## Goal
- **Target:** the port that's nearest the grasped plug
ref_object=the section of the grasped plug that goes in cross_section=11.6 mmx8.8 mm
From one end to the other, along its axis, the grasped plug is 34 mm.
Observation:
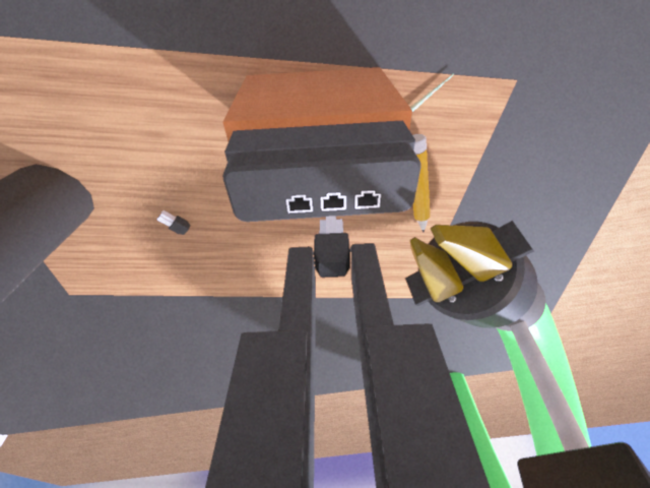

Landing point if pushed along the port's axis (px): (329, 204)
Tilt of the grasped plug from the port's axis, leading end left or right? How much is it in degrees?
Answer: 3° right
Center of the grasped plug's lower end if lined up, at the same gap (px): (336, 224)
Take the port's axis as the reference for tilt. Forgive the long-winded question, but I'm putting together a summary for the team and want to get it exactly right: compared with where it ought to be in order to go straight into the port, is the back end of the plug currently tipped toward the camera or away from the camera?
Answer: Toward
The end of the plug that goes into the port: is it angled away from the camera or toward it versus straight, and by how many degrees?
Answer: Away from the camera, 3°
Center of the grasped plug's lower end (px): (331, 224)
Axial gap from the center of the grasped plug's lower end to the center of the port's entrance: 19 mm
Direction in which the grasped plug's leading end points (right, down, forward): [0.00, -0.64, 0.77]
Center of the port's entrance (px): (333, 203)
